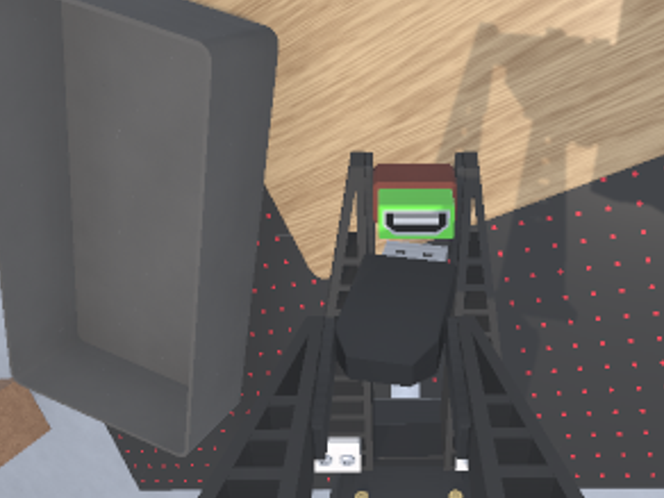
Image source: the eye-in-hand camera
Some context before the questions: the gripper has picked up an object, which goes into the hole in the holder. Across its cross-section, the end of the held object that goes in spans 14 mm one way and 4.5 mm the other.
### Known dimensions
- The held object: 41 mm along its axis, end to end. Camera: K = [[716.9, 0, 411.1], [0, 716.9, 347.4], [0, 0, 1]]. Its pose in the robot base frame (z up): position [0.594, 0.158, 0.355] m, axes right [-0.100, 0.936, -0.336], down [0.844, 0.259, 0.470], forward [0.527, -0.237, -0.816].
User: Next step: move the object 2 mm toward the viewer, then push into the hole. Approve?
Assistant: Not yet. Tilt the object's rear end 12 degrees to the right and 6 degrees toward the viewer, pivoting on its leading end. Then make that move, and guide it straight in.
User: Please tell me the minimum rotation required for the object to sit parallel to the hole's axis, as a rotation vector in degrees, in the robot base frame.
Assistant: [-11, -7, 4]
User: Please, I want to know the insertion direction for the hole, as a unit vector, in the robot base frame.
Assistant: [-0.06, -0.37, -0.93]
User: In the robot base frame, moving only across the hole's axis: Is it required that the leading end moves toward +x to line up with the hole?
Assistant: No
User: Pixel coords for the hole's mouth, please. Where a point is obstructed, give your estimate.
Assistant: [416, 222]
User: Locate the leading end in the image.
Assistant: [417, 251]
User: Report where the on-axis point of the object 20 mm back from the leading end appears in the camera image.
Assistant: [400, 304]
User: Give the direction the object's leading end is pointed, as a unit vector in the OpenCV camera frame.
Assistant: [0.18, -0.66, 0.73]
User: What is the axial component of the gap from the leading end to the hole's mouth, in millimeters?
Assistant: 11
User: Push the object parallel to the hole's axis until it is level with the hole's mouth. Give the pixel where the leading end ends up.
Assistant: [415, 228]
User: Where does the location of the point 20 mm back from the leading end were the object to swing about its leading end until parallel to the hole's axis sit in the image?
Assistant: [420, 296]
